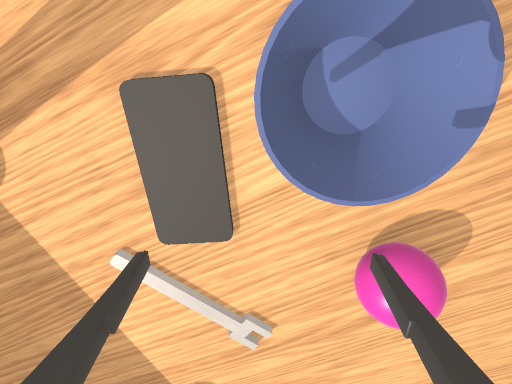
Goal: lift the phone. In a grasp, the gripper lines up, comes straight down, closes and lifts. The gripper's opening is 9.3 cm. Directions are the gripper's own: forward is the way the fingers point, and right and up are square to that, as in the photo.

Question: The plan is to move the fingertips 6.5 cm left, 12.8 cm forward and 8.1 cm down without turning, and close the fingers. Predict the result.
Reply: A finger catches its edge, and pushes it aside.

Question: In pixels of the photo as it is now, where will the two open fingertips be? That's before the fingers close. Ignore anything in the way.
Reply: (140, 240) and (239, 241)

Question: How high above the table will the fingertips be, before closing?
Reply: 0.3 cm

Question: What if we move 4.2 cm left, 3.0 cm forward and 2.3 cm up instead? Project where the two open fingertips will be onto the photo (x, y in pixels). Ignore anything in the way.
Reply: (77, 178) and (269, 180)

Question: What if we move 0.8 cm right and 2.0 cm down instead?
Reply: (173, 293) and (380, 296)

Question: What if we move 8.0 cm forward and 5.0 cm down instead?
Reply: (196, 244) and (322, 245)

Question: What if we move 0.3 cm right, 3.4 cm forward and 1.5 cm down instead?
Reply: (181, 241) and (351, 243)
